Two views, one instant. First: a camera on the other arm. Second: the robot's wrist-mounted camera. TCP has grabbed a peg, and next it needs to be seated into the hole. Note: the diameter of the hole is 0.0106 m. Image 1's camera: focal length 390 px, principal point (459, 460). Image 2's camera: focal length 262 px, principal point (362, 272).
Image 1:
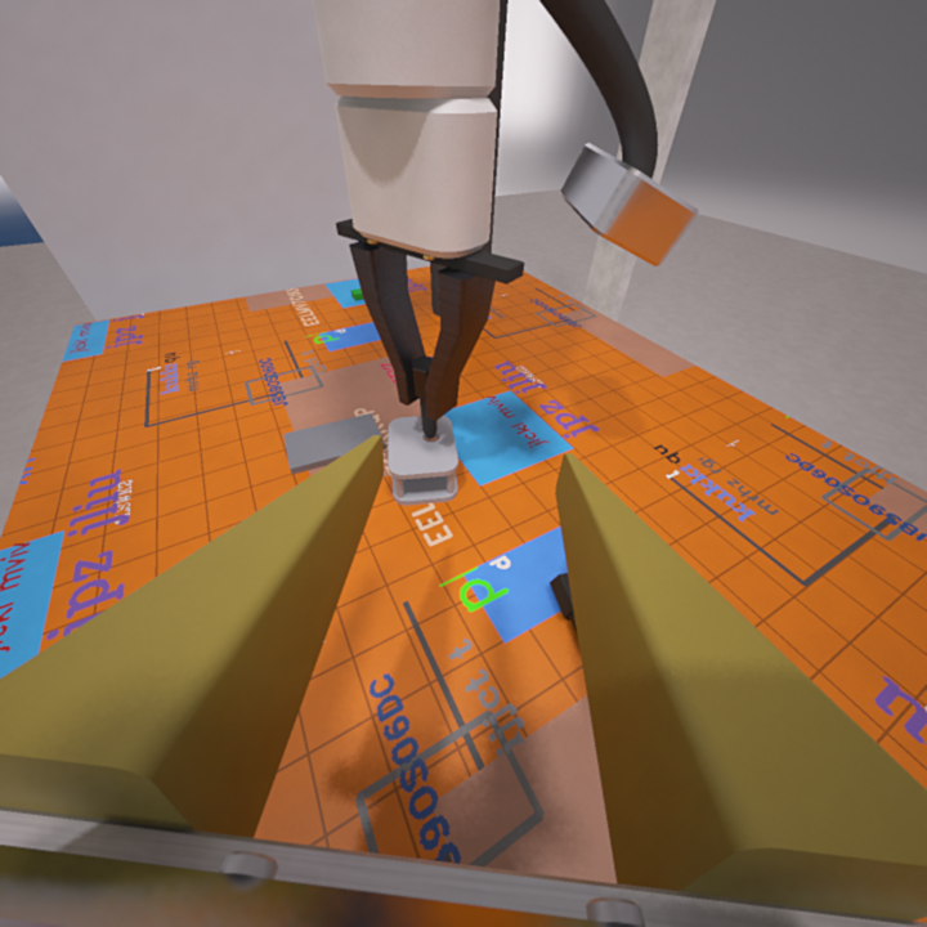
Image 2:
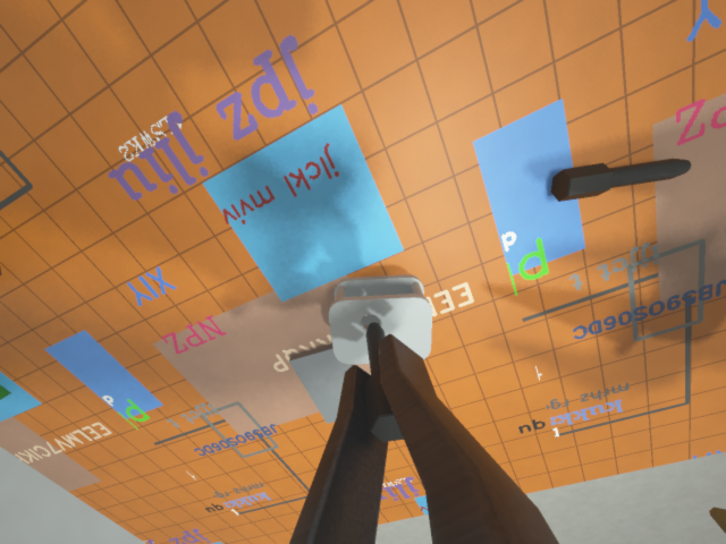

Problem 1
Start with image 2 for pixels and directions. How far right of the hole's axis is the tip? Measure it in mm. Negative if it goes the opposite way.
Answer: +2
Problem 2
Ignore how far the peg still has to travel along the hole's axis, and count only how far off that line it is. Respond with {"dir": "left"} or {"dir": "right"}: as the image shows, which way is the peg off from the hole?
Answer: {"dir": "right"}
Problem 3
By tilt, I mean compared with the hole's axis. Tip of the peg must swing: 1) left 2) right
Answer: 2
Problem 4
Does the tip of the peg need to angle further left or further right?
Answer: Further right
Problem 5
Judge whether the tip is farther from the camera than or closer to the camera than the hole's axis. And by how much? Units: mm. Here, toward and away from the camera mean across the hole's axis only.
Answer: farther, 1 mm
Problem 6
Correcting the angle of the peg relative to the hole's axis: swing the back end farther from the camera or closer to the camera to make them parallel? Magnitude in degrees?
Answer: closer, 1°
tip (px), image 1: (430, 435)
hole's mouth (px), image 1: (431, 436)
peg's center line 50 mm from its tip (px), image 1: (425, 375)
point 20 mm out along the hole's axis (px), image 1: (430, 412)
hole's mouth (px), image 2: (370, 323)
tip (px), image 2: (374, 327)
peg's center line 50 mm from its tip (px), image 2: (388, 407)
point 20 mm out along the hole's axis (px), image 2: (370, 347)
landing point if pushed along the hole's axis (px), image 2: (373, 324)
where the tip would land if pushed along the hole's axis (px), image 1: (430, 438)
